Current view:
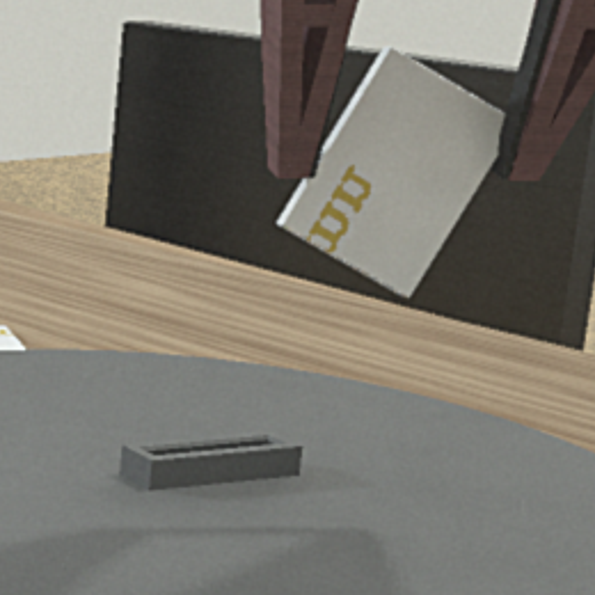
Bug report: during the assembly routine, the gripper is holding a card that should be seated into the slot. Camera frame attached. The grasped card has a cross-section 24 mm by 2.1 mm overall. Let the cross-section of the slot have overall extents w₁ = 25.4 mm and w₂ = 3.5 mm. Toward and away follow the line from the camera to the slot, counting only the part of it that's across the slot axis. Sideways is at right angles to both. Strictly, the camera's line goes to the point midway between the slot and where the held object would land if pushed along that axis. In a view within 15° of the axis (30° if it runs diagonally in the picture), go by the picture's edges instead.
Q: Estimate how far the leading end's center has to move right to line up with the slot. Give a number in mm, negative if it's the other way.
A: -16.5
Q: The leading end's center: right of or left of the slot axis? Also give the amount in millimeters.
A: Right, 16.5 mm
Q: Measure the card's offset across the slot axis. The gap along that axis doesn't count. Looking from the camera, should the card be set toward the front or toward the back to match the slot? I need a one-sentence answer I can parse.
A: It should be set toward the back.
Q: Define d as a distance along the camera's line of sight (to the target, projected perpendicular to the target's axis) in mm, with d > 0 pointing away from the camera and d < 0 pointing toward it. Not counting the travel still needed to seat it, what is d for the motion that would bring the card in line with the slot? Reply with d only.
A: 14.7
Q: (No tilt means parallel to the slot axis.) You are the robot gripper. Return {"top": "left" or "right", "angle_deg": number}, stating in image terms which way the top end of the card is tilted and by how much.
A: {"top": "right", "angle_deg": 23.2}
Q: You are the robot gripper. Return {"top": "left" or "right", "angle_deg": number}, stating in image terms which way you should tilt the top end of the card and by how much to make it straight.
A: {"top": "left", "angle_deg": 23.2}
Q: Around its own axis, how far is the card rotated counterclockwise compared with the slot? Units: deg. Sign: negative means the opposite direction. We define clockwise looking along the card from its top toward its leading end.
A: -15.7
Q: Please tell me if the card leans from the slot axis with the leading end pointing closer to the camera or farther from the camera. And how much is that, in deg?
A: Closer, 18.4 deg
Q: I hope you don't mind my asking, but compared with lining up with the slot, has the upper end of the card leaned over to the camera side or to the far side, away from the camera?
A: Far side
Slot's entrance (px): [212, 445]
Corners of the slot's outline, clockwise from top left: [143, 447], [267, 436], [280, 442], [155, 454]
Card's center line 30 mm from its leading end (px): [444, 94]
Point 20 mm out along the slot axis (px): [224, 334]
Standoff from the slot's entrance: 37.7 mm
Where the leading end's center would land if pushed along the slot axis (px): [315, 486]
